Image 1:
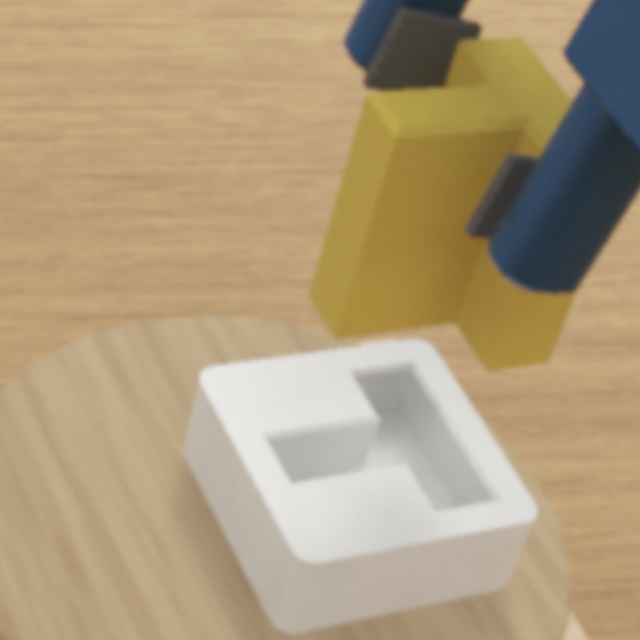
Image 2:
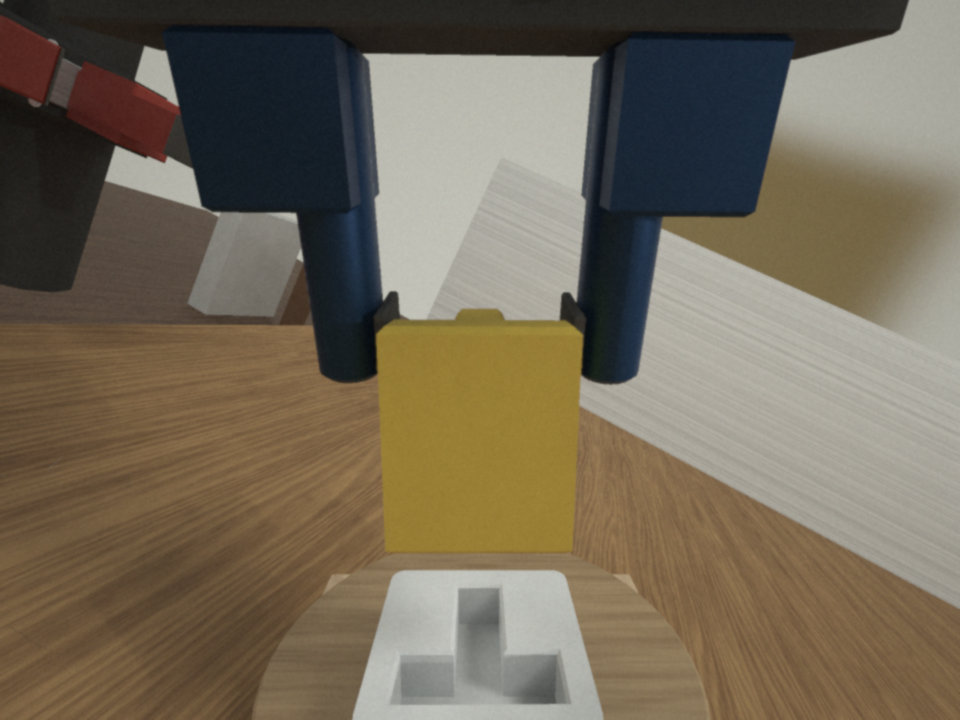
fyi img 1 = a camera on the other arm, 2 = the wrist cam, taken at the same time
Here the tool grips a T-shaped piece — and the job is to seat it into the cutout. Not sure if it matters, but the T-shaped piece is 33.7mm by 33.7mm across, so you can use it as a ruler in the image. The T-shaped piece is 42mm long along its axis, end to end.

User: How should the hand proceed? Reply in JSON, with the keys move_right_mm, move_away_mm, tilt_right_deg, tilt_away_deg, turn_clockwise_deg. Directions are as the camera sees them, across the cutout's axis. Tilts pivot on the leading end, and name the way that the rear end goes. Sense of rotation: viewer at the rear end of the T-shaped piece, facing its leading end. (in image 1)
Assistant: {"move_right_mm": 0.1, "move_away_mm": 0.1, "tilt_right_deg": 0, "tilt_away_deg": 0, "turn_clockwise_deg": 0}
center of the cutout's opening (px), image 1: (368,443)
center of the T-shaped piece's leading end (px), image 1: (411,311)
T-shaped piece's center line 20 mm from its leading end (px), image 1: (443,216)
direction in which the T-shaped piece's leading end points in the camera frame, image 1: [-0.27, 0.70, 0.67]
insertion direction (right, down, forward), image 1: [-0.26, 0.70, 0.67]
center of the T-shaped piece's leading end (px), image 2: (479,510)
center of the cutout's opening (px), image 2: (478,634)
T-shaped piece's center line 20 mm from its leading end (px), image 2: (479,421)
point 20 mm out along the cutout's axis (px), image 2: (479,555)
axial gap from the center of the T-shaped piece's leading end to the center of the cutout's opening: 30.7 mm
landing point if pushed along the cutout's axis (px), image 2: (478,634)
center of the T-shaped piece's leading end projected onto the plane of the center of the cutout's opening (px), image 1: (368,443)
